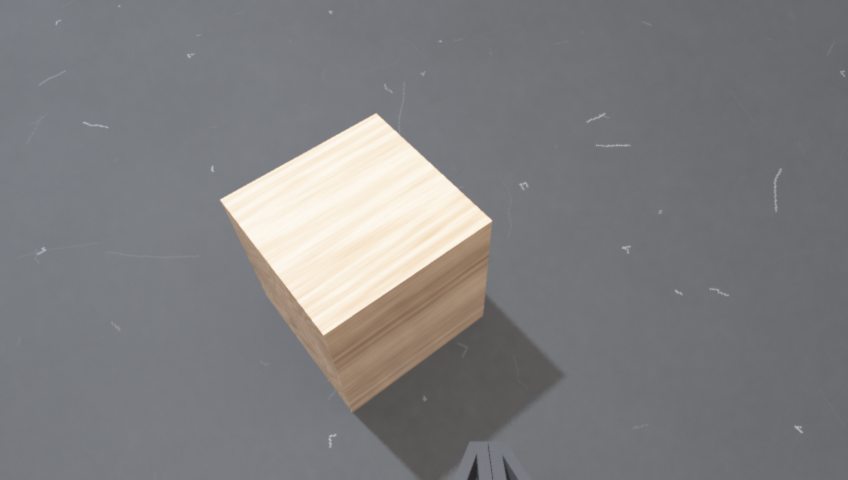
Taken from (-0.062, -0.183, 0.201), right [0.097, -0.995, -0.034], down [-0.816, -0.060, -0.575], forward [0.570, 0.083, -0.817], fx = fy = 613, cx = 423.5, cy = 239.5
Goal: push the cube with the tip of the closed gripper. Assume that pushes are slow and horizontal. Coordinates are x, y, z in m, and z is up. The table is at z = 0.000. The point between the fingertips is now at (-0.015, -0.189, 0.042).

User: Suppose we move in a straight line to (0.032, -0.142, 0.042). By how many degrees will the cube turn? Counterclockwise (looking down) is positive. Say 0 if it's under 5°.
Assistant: -21
